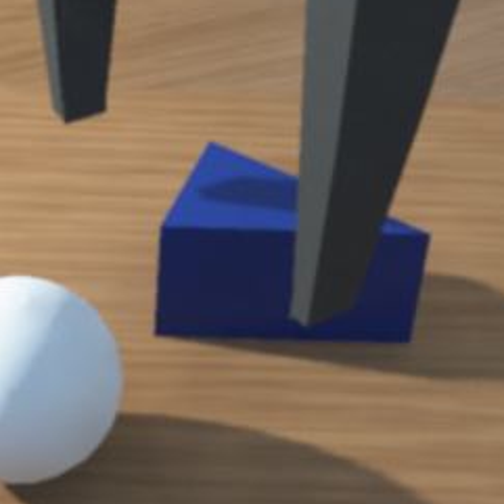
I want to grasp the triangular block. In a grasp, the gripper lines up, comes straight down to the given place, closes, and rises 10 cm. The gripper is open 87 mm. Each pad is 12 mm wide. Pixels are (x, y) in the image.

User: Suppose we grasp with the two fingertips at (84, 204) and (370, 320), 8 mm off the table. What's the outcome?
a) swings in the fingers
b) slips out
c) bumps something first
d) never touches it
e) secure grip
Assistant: c
